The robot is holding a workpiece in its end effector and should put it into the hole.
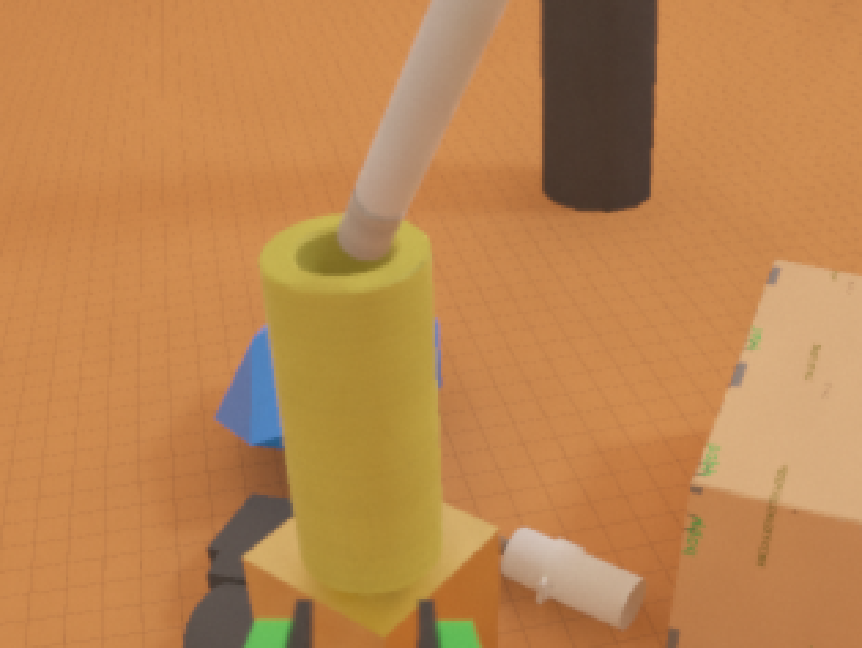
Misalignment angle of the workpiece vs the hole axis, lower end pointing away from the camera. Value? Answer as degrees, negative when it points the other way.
28

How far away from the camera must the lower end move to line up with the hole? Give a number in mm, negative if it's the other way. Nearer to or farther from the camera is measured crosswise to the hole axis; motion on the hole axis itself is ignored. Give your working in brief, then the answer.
Lower end at [362, 241], hole at [344, 249]
Gap along the axis ≈ 5.6 mm
Pushed straight in, it lands at [365, 278]
Its miss has a component of 30.7 px nearer to the camera
Scale that way ≈ 3.34 px/mm
Offset = 30.7 / 3.34 = 9.2 mm
So: 9.2

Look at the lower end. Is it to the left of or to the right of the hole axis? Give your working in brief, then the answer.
Lower end at [362, 241], hole at [344, 249]
Gap along the axis ≈ 5.6 mm
Pushed straight in, it lands at [365, 278]
Its miss has a component of 17.9 px to the right
Scale that way ≈ 7.17 px/mm
Offset = 17.9 / 7.17 = 2.5 mm
So: Right

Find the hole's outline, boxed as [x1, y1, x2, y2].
[293, 226, 395, 273]

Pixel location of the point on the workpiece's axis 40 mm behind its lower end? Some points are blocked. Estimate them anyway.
[456, 29]

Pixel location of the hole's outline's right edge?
[395, 245]

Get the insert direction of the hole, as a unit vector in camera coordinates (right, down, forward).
[0.06, 0.82, 0.57]
